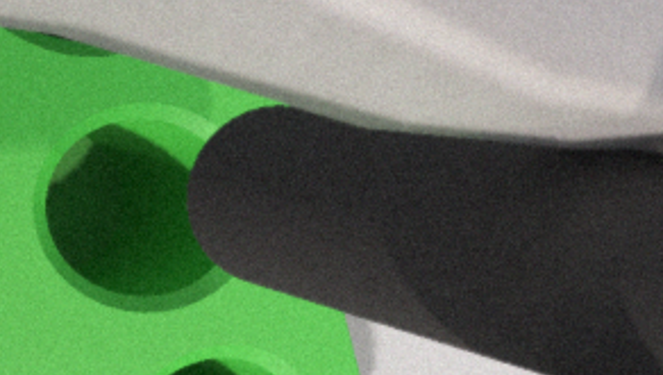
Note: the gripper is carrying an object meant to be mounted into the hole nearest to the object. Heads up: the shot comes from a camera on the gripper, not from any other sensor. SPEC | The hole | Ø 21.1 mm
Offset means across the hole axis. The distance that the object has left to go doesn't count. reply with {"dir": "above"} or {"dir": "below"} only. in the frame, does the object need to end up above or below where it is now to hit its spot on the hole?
{"dir": "below"}

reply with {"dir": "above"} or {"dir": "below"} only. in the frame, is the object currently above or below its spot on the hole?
{"dir": "above"}

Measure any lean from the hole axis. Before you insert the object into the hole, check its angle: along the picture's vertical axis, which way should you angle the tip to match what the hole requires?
Down

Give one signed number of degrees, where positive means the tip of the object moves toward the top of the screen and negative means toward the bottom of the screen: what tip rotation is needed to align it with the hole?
-5
